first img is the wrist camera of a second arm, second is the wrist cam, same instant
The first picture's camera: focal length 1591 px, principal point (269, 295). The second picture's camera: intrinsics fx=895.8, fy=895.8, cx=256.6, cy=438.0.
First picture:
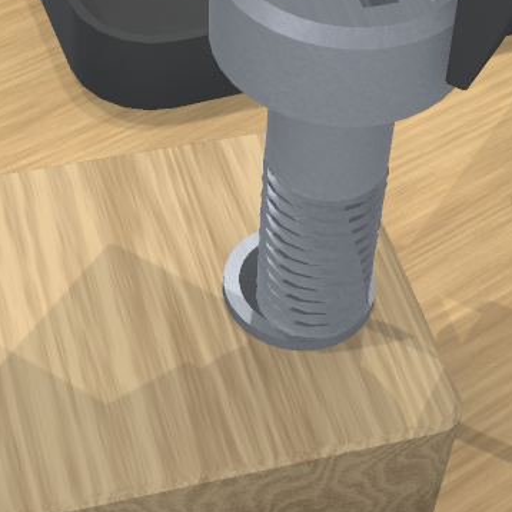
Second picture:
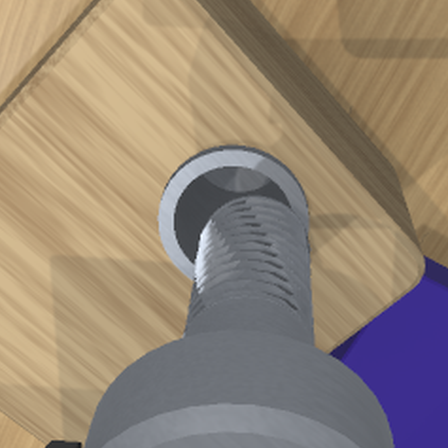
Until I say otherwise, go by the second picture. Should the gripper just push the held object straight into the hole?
Not yet. Shift the held object 4 mm left and 3 mm to the near side. Then guide it straight in.
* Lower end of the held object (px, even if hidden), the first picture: (311, 297)
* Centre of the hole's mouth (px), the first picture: (299, 280)
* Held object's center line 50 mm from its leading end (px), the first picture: (334, 89)
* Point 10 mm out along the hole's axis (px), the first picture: (304, 244)
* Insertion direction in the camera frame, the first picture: [-0.07, 0.62, 0.78]
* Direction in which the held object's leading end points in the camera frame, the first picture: [-0.05, 0.62, 0.78]
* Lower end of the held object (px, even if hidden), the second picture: (255, 245)
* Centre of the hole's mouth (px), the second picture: (233, 225)
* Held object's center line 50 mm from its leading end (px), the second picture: (244, 408)
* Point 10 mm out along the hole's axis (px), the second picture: (232, 249)
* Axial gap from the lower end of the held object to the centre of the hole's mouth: 1 mm
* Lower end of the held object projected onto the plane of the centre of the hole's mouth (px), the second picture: (255, 242)
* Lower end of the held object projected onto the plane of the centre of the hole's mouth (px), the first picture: (310, 302)
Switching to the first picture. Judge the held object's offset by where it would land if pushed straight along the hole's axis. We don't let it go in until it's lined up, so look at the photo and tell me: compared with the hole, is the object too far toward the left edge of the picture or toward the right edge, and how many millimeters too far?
Toward the right edge, 2 mm
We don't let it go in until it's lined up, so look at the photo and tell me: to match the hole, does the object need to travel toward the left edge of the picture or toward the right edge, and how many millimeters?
Toward the left edge, 2 mm
